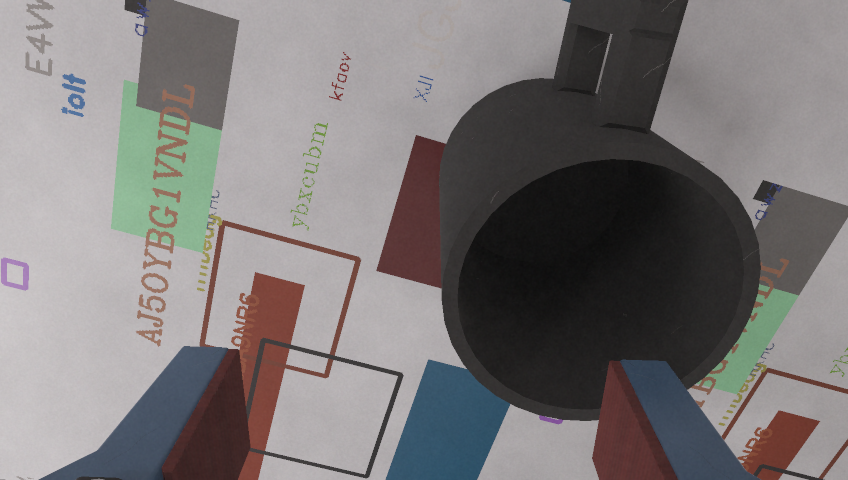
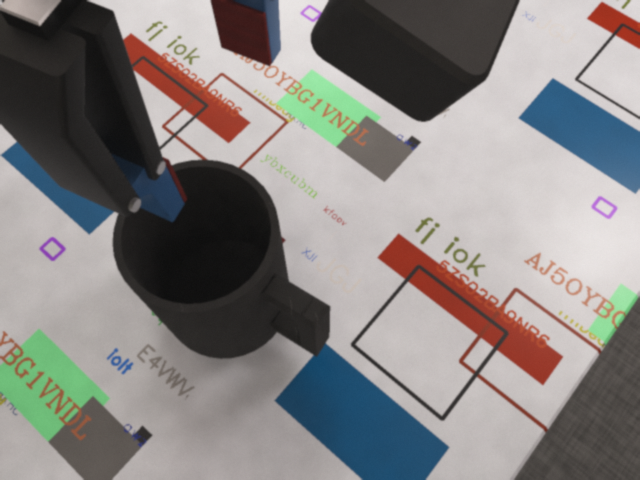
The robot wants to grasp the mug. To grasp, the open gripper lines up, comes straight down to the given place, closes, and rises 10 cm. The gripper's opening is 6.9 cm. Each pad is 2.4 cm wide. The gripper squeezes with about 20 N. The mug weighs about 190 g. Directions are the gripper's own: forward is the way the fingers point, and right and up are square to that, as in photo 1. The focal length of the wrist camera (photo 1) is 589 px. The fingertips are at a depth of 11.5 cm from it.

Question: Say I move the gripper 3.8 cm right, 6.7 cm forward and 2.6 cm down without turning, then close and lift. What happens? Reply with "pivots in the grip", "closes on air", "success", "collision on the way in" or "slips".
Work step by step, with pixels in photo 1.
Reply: Open fingertips: (436, 333) and (654, 340)
Their height above the table: 4.3 cm
Way in: clear.
The fingers overlap it by 4.4 cm from their tips.
They meet a corner or a slope.
That's too steep for friction to hold.
Answer: slips

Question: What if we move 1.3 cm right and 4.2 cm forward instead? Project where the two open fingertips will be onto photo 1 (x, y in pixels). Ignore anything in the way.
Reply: (341, 297) and (607, 305)

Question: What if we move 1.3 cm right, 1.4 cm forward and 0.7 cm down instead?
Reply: (328, 384) and (639, 393)

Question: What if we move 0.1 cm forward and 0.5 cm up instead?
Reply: (245, 376) and (601, 387)

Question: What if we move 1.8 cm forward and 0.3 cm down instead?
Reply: (270, 358) and (577, 367)
